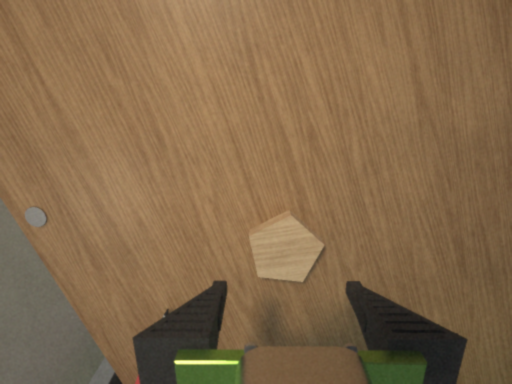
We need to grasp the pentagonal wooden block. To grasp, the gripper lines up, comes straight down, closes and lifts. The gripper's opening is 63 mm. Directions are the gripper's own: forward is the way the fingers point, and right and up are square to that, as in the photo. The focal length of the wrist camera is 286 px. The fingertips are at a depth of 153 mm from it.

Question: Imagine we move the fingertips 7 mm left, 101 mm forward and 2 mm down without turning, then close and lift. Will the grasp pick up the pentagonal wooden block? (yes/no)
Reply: no
